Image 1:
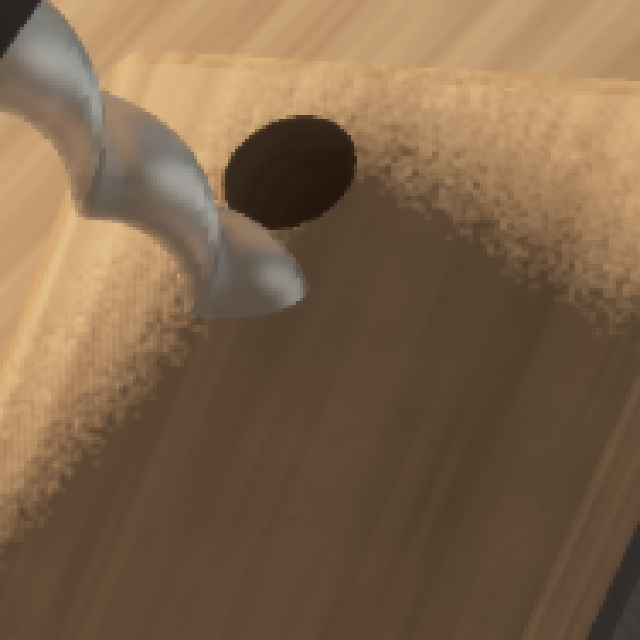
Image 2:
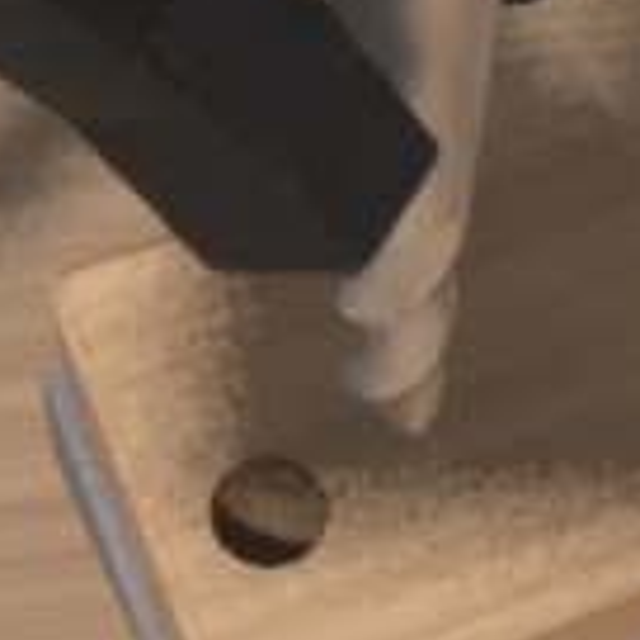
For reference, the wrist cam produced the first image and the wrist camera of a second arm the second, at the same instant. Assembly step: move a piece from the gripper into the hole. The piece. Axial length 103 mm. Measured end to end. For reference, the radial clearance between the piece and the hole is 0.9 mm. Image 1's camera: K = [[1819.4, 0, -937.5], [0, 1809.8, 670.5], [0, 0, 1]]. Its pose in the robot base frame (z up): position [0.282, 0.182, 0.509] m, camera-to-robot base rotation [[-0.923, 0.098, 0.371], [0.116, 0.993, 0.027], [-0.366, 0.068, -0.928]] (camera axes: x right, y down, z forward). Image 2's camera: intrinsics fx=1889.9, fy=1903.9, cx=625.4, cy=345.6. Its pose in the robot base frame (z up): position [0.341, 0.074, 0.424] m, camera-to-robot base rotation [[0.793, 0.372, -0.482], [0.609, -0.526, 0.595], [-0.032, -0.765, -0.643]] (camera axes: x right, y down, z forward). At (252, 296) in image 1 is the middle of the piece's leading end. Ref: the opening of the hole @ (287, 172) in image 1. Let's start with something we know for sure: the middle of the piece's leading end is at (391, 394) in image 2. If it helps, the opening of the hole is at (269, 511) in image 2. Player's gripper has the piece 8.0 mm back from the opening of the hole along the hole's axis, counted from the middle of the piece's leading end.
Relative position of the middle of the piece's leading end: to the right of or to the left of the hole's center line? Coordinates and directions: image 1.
Left

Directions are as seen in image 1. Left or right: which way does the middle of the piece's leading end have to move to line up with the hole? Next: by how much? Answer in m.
Right, 0.0020 m

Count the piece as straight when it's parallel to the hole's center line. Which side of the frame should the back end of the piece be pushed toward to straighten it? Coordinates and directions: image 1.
Right

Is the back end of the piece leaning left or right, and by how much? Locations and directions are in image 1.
Left, 2.9°

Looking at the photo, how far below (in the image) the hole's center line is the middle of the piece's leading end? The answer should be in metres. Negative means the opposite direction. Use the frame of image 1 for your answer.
0.0140

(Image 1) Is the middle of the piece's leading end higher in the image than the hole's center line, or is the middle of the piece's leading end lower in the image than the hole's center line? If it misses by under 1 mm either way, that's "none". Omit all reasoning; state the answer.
Lower

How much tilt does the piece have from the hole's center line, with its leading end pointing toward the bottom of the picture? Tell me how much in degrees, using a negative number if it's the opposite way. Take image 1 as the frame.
9.1

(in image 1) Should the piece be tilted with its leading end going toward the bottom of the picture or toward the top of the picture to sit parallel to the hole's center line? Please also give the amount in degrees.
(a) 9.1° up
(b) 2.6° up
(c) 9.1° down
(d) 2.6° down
a
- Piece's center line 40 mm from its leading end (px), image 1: (67, 117)
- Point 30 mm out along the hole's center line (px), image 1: (185, 78)
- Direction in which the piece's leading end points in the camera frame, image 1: [0.76, 0.24, 0.60]
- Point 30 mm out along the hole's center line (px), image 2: (278, 386)
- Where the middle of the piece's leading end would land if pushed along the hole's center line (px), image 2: (385, 426)
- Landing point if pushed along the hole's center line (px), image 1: (277, 315)
